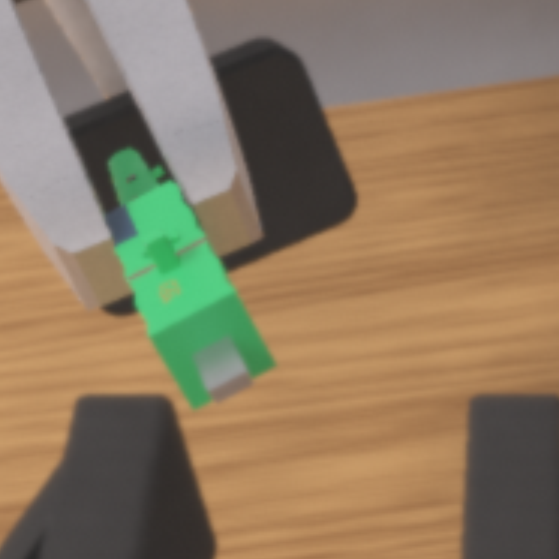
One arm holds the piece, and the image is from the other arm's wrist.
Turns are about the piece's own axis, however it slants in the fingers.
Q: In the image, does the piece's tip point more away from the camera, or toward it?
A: Toward
